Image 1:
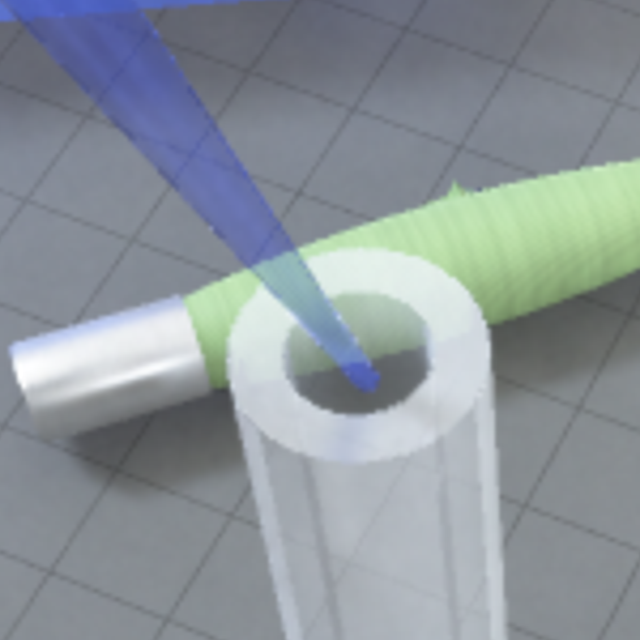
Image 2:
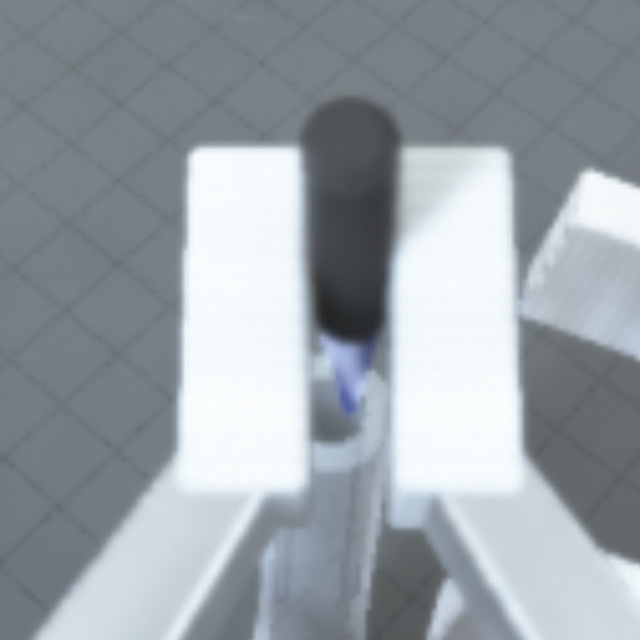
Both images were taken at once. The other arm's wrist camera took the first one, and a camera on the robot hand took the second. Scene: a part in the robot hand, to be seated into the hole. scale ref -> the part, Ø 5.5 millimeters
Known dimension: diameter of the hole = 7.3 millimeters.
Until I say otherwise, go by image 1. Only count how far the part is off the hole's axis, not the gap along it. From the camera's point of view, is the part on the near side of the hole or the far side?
The near side.

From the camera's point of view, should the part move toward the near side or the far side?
Toward the far side.

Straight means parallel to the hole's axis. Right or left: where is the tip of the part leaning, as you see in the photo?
right

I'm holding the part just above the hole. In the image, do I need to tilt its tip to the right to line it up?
No
